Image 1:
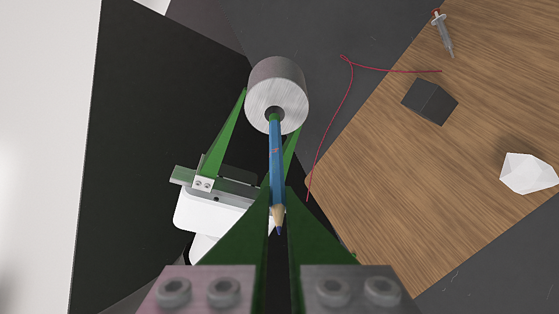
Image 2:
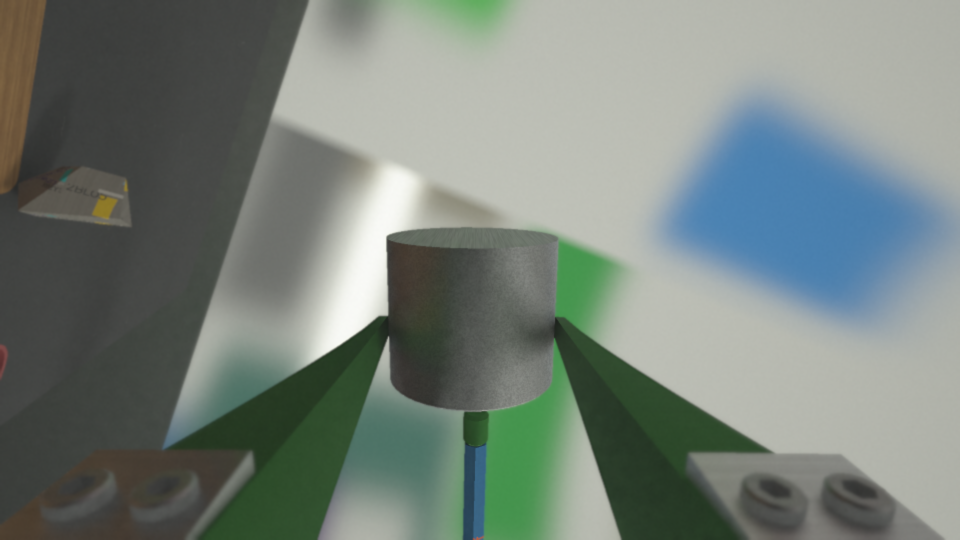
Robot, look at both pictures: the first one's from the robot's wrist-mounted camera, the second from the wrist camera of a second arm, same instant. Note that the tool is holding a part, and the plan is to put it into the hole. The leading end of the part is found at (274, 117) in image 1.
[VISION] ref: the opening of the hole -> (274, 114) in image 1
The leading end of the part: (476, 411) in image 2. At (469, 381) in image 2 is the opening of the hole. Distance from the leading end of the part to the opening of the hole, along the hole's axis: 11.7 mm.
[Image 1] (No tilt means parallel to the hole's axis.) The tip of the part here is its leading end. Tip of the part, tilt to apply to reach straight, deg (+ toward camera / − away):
2°

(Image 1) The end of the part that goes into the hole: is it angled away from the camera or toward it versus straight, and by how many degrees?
Away from the camera, 2°

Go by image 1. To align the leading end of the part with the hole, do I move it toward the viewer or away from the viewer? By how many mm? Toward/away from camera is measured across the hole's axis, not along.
5 mm away

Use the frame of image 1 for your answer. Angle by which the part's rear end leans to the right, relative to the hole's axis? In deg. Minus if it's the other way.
1

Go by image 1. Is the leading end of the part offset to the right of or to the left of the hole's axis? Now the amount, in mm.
0 mm

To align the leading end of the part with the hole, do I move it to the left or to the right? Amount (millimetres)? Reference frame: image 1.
0 mm
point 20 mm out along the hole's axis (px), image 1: (274, 129)
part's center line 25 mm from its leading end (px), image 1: (275, 136)
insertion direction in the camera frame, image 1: [0.00, -0.65, 0.76]
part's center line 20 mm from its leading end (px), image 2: (474, 469)
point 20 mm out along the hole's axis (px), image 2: (469, 444)
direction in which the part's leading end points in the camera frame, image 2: [0.02, -0.97, -0.25]
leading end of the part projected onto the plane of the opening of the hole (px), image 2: (476, 375)
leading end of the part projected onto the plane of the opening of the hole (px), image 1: (274, 108)

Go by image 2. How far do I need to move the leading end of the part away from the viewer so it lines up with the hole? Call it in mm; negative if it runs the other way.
-4

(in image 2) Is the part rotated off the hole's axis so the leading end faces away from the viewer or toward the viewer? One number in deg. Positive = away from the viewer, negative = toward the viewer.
-2

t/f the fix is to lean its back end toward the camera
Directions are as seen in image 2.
true
